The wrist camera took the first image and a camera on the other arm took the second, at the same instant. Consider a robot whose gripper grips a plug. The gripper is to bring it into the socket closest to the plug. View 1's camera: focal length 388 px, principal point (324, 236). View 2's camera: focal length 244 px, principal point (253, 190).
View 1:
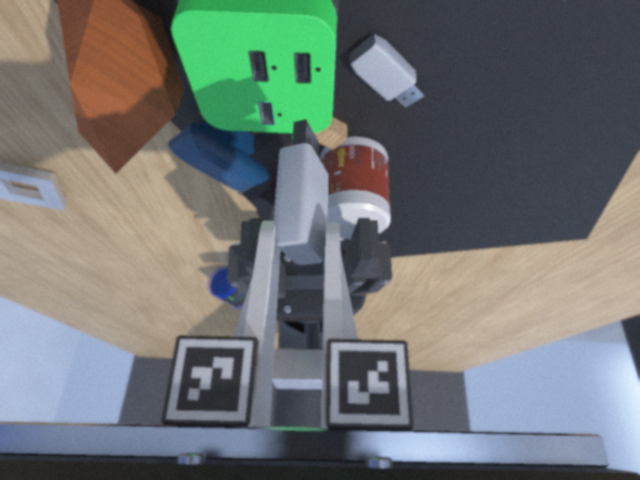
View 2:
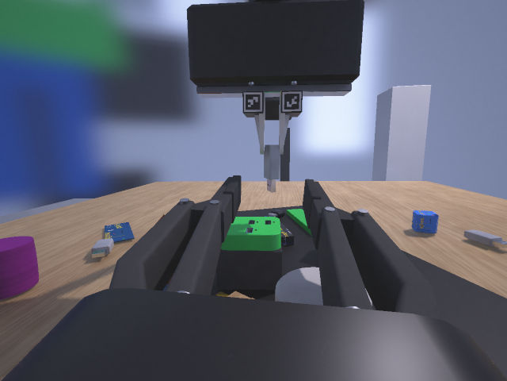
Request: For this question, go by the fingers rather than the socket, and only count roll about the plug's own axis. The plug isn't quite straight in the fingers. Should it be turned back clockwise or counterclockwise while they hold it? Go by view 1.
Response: It should be turned back clockwise, 20 degrees.
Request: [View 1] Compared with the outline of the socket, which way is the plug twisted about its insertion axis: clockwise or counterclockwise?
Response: It's twisted counterclockwise.
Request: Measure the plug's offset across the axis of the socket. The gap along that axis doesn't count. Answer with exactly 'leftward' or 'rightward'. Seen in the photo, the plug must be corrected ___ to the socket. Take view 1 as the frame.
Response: leftward
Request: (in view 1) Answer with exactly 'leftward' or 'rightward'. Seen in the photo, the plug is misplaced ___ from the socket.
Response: rightward
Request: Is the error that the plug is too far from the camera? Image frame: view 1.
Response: No
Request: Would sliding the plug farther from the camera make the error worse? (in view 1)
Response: No
